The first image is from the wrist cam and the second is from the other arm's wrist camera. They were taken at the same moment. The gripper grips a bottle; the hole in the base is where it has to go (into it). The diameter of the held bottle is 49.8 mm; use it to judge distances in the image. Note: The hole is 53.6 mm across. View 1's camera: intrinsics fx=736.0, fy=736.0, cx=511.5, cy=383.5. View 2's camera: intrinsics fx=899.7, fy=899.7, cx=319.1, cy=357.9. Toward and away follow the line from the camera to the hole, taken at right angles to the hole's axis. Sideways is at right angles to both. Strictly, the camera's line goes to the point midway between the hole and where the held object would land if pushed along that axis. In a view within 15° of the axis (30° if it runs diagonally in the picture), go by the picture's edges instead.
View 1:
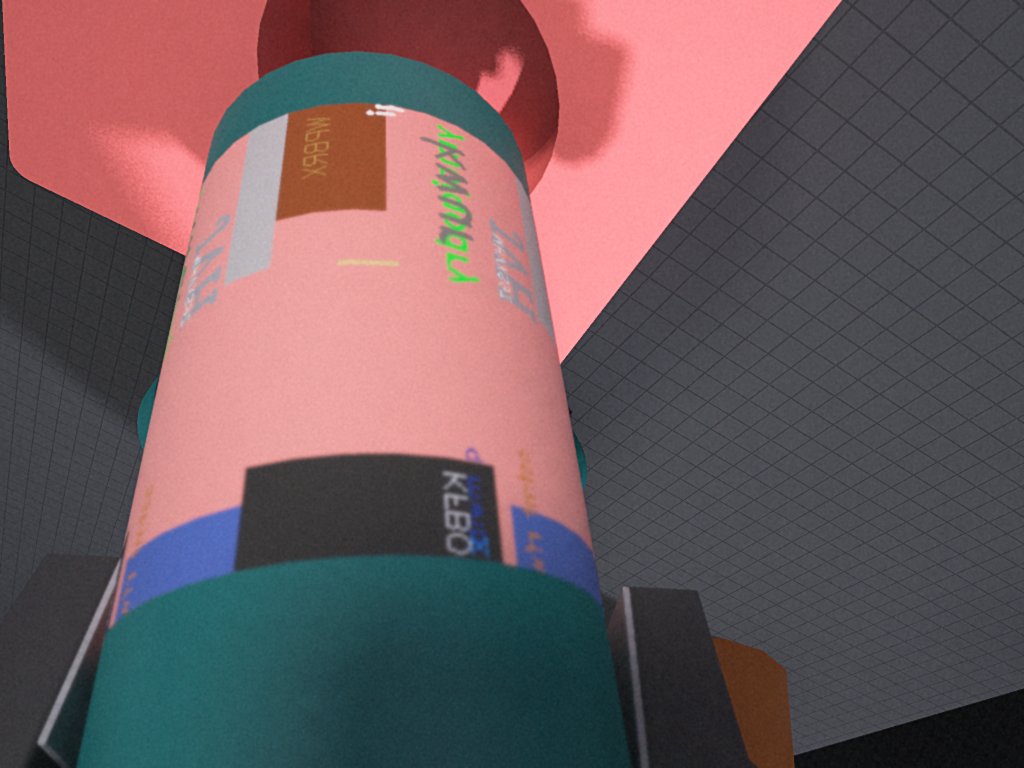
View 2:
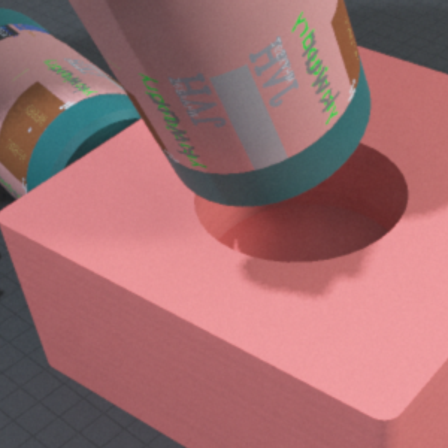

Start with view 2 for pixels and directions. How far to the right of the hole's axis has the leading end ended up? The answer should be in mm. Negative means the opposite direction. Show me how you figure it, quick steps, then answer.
Leading end at (270,126), hole at (301,192)
Gap along the axis ≈ 17.7 mm
Pushed straight in, it lands at (275,188)
Its miss has a component of 25.8 px to the left
Scale that way ≈ 3.98 px/mm
Offset = 25.8 / 3.98 = 6.5 mm
Final answer: -6.5
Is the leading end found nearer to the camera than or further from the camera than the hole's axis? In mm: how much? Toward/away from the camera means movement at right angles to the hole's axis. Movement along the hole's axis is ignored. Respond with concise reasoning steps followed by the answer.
View 2: leading end at (270,126), hole at (301,192)
View 1: leading end at (373,190), hole at (406,104)
Let g be the gap along the axis, d the offset away from view 2's camera, and s the offset to the right in view 2
s ≈ -6.5 mm
In view 2 it looks 15.7 mm out along the axis: 0.81 g + 0.59 d + 0.01 s = 15.7
In view 1 it looks 3.6 mm across the axis (right is positive): -0.62 d - 0.78 s = 3.6
Solving: g = 17.7 mm, d = 2.4 mm
Final answer: 2.4 mm further
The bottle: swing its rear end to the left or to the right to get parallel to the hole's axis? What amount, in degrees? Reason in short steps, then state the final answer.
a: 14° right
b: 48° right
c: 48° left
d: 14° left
Leading end at (270,126)
30 mm back along its center line: (226,29)
If it were straight, that would be at (261,3)
The difference has a component of 35.1 px to the left
At about 4.73 px/mm, that's 35.1 / 4.73 = 7.4 mm
Its rear end leans asin(7.4 / 30) = 14° that way, so its leading end points to the right
Final answer: a
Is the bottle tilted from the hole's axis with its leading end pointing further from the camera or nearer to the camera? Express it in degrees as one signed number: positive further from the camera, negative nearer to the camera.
14
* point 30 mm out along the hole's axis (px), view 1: (345,189)
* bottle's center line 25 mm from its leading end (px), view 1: (372,305)
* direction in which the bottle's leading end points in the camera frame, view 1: [-0.10, -0.81, 0.58]
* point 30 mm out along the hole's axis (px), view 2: (295,83)
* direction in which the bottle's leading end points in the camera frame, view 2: [0.26, 0.46, 0.85]
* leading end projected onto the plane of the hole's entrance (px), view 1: (405,141)
